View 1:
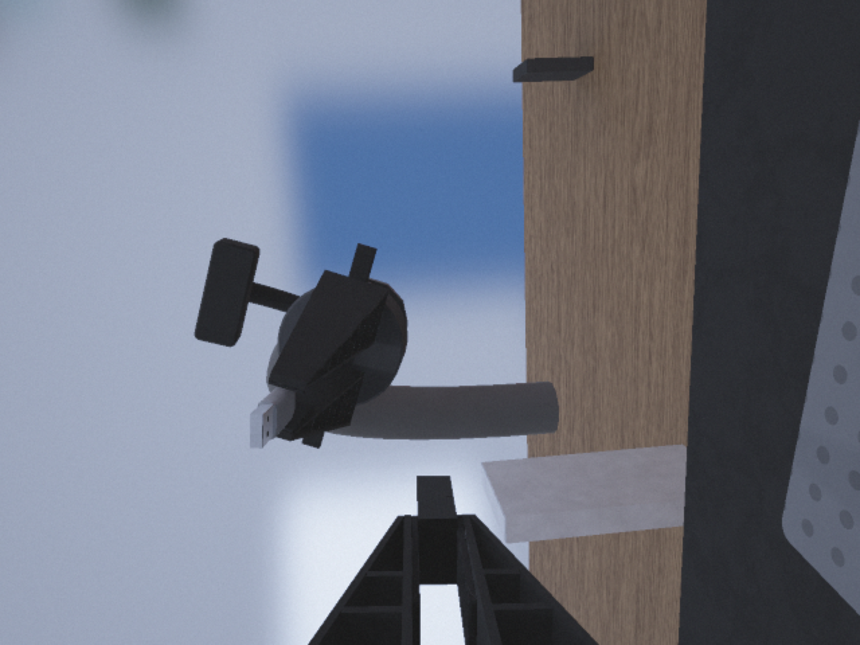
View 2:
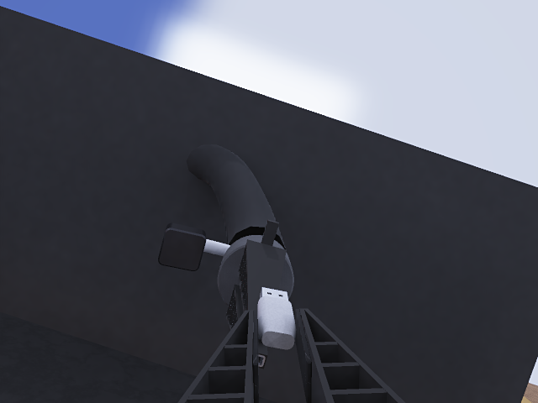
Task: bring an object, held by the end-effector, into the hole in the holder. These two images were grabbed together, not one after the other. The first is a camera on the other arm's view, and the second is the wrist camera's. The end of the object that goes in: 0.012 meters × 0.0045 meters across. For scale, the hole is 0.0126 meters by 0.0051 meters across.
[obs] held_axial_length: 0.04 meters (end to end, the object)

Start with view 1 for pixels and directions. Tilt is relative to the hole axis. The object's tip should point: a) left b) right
b
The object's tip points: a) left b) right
a
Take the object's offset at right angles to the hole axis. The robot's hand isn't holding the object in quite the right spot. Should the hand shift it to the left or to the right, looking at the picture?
It should shift it to the right.
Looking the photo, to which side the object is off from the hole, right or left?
Left
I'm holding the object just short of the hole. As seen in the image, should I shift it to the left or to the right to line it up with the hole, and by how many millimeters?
To the right, 56.3 mm
